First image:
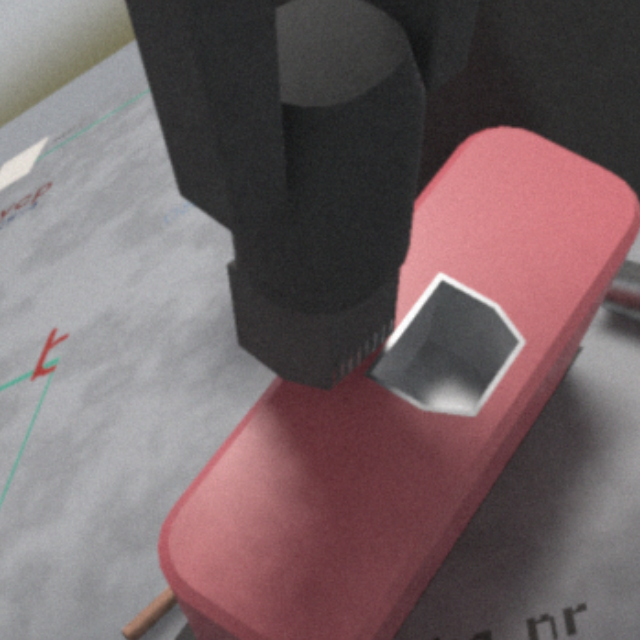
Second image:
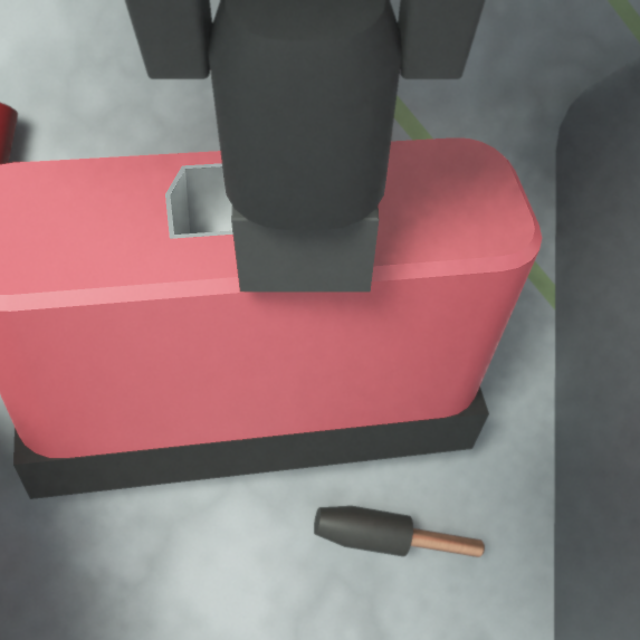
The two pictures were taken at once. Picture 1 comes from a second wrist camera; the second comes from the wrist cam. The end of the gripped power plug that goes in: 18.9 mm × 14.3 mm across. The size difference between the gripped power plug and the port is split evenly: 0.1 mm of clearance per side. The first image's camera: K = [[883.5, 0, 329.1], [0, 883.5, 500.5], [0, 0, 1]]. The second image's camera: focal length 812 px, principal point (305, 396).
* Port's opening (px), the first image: (451, 350)
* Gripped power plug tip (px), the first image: (323, 334)
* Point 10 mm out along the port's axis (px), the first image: (462, 309)
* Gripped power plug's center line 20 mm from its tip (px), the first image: (322, 226)
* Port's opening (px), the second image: (231, 197)
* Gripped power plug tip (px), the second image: (305, 253)
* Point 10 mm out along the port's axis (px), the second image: (230, 147)
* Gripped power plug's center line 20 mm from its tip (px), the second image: (305, 154)
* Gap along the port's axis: 2.5 mm
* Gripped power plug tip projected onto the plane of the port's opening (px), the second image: (304, 264)
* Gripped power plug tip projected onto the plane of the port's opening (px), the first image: (323, 343)
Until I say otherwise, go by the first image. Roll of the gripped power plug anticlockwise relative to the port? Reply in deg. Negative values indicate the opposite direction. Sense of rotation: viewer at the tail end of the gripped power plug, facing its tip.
-9
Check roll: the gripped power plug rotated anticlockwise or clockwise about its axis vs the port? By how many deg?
9° clockwise
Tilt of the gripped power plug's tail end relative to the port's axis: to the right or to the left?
Left
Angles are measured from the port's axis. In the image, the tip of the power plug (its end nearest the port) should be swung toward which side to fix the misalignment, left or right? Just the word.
left
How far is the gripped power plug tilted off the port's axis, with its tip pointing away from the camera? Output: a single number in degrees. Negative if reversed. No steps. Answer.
-6
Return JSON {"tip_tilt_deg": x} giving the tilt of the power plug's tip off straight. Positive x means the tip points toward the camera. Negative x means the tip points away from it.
{"tip_tilt_deg": 6}
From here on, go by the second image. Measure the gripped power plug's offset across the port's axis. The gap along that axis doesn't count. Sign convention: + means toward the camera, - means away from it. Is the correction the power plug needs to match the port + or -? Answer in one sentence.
The correction is -.
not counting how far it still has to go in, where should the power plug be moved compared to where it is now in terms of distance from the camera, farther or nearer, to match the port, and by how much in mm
farther, 13.7 mm
